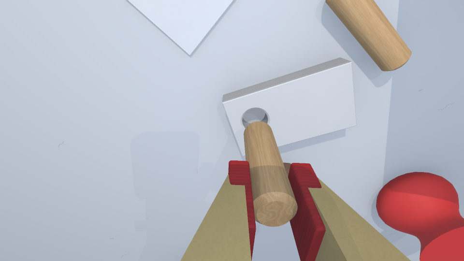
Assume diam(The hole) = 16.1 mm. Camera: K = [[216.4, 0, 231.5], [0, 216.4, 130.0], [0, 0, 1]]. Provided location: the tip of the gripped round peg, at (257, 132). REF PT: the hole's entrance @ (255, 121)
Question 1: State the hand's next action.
It's lined up and straight, so push it straight in.
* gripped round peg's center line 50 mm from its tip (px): (271, 199)
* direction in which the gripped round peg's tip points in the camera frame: [0.01, -0.46, 0.89]
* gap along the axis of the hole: 15.3 mm
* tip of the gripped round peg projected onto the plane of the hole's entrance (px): (255, 121)
